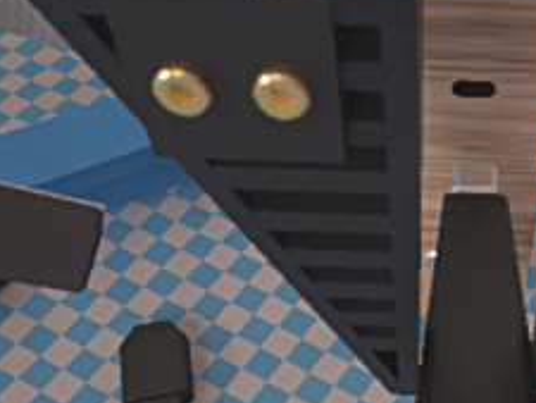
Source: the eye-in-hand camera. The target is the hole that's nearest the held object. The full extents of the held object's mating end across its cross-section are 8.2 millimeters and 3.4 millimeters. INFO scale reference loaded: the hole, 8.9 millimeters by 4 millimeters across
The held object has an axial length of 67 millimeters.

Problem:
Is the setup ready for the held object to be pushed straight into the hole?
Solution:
Yes. It's lined up and straight, so slide it straight in.
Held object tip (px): (474, 169)
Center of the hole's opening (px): (474, 89)
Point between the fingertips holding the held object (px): (475, 372)
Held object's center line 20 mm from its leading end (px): (475, 254)
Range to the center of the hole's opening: 17.3 cm
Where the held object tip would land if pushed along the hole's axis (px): (474, 89)
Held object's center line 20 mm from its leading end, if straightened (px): (475, 254)
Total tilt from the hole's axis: 0°
